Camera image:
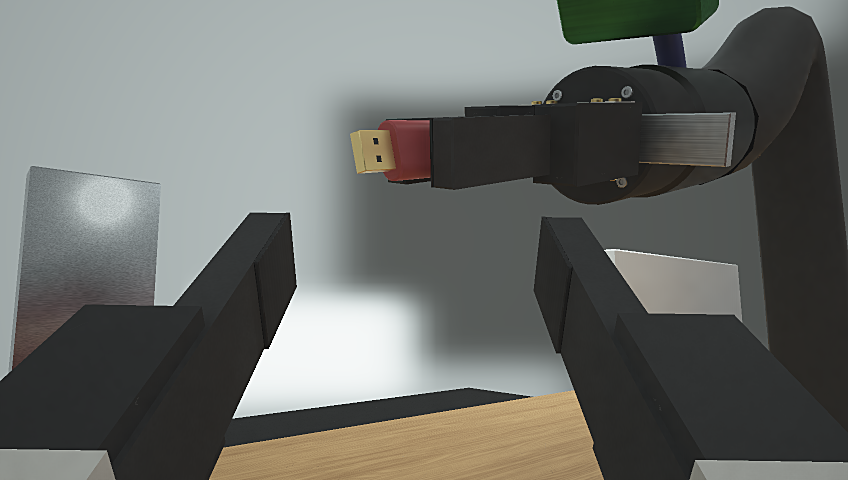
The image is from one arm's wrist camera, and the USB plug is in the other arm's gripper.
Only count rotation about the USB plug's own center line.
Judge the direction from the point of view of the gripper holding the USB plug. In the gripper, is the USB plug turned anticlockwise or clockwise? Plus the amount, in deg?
clockwise, 14°
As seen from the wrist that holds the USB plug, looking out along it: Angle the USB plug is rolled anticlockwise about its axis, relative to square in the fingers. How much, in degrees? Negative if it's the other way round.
-14
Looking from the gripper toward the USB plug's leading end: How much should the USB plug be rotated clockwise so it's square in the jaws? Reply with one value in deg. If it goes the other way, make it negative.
-14
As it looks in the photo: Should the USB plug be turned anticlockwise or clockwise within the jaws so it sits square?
clockwise
